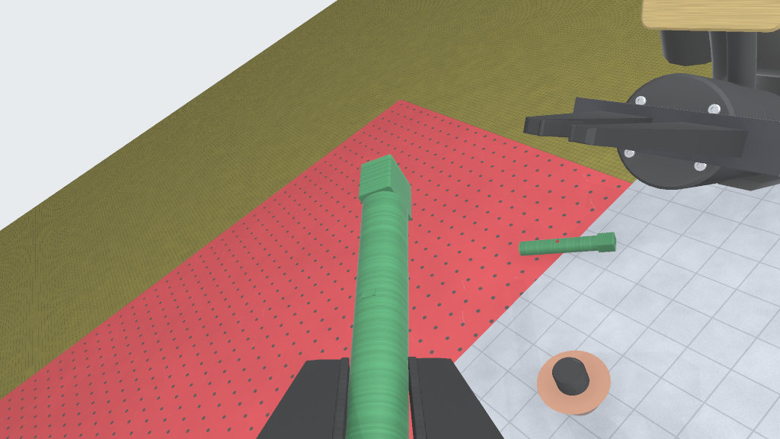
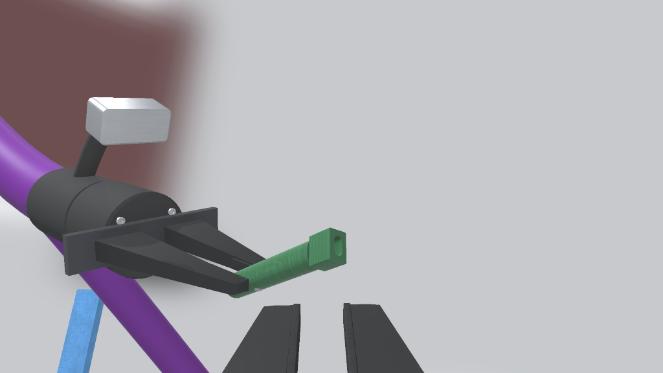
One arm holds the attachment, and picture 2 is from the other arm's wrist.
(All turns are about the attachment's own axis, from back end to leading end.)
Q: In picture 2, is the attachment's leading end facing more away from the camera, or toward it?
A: Toward
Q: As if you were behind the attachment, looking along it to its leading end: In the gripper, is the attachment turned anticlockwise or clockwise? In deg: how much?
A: 27 deg anticlockwise
